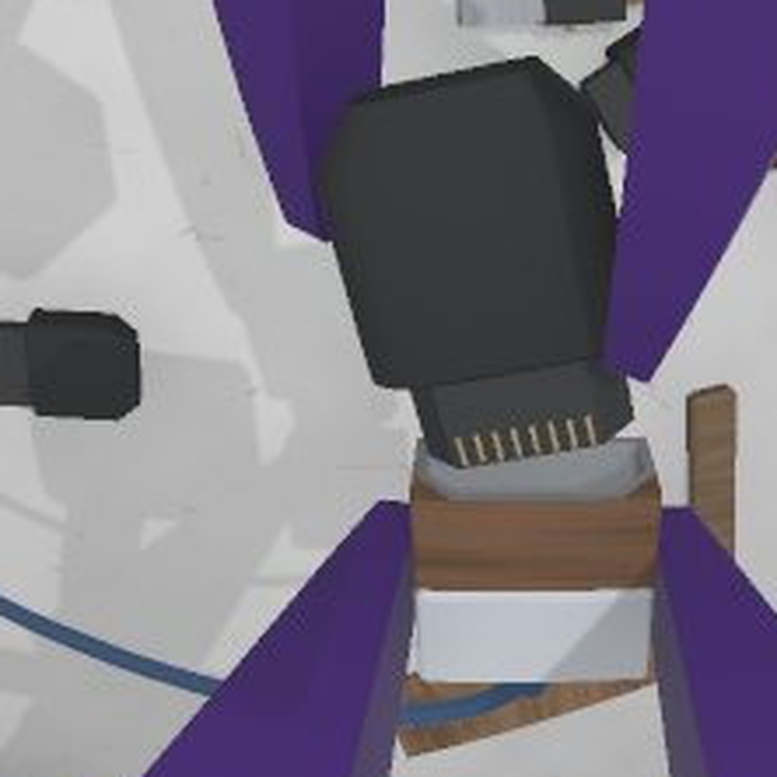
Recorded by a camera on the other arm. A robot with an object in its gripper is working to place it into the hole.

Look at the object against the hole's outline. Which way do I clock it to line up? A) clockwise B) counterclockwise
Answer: B
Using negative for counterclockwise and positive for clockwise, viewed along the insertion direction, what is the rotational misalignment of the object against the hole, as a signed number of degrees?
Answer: +3°
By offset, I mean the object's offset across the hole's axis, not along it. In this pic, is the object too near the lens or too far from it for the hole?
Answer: Too far
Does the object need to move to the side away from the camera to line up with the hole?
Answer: No
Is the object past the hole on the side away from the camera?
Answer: Yes
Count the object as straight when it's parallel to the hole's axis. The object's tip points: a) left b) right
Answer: b
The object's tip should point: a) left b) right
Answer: a
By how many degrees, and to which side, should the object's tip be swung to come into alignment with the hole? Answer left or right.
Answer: 13 degrees, left
